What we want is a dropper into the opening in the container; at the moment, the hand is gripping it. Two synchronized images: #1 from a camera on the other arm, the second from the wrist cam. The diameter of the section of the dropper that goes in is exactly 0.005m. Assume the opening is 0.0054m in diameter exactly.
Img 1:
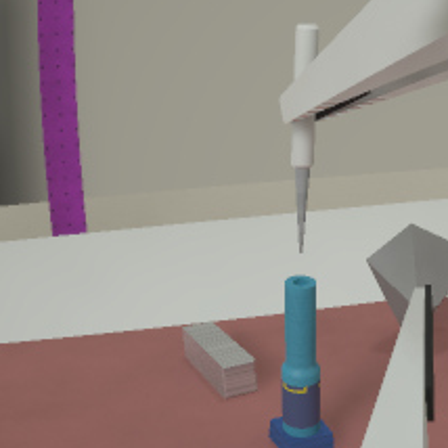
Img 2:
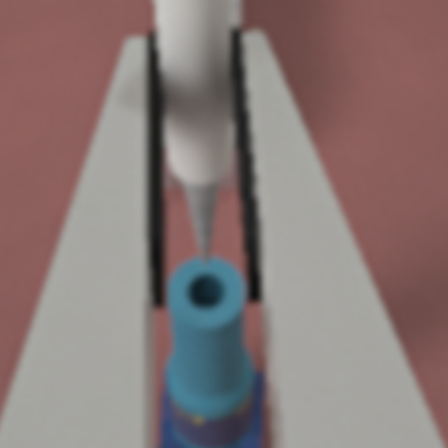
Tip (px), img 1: [300, 252]
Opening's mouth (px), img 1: [300, 282]
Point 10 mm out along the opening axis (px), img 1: [300, 254]
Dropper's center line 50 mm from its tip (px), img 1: [304, 104]
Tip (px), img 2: [205, 260]
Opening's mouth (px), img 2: [206, 291]
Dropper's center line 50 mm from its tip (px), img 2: [196, 72]
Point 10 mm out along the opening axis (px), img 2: [204, 263]
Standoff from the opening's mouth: 10.7 mm
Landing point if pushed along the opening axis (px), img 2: [207, 290]
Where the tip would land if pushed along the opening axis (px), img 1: [300, 281]
